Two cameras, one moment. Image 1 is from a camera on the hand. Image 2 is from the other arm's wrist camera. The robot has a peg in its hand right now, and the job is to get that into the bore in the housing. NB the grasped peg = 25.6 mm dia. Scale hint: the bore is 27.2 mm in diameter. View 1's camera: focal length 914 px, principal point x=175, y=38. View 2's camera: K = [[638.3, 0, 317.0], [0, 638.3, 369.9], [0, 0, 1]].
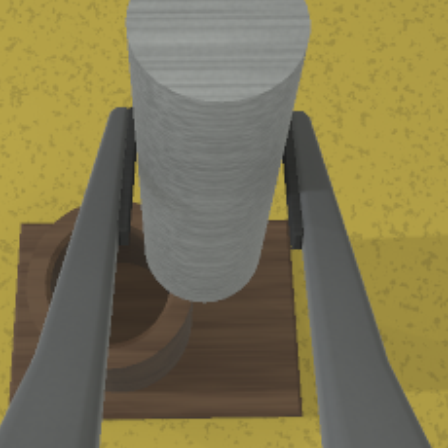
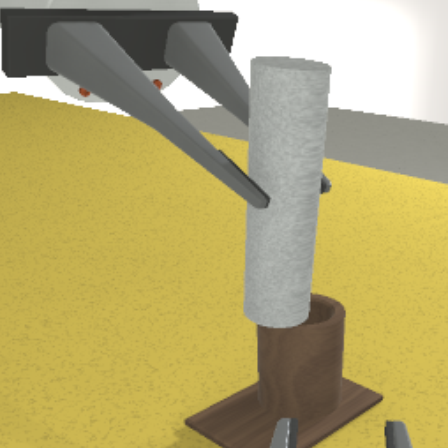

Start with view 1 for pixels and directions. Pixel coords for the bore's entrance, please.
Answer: x=110, y=280
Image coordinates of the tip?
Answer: x=202, y=244
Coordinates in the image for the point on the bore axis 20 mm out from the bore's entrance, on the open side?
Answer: x=103, y=258
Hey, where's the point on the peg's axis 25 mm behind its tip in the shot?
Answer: x=205, y=200
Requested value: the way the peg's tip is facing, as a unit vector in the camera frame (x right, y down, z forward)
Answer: [0.00, 0.54, 0.84]
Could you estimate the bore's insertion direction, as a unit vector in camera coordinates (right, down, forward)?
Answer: [0.00, 0.46, 0.89]
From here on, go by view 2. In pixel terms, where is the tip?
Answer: x=276, y=311
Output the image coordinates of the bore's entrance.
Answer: x=301, y=309
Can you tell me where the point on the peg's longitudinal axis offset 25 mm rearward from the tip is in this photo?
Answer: x=279, y=252
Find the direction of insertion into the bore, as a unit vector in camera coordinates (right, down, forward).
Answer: [-0.02, 0.87, 0.50]
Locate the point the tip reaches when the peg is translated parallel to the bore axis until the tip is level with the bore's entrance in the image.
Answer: x=276, y=329
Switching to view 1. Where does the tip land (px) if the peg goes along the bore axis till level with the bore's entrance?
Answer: x=201, y=253
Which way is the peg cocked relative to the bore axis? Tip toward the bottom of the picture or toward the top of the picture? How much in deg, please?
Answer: 5.1° down
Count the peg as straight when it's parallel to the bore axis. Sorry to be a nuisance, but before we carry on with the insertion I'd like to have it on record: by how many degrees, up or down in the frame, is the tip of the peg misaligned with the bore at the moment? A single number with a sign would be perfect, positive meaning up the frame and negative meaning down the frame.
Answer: -5.1°
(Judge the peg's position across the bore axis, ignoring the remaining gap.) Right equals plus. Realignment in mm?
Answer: -20.7 mm
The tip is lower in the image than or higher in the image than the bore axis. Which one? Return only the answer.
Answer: higher
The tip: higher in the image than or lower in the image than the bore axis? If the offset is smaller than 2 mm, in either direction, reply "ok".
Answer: higher
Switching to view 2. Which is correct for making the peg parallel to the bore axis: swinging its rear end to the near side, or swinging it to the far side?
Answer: far side
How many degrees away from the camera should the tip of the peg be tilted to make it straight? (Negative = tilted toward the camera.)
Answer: -3.7°
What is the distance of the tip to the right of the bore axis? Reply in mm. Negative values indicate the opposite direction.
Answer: -10.1
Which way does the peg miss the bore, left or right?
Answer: left
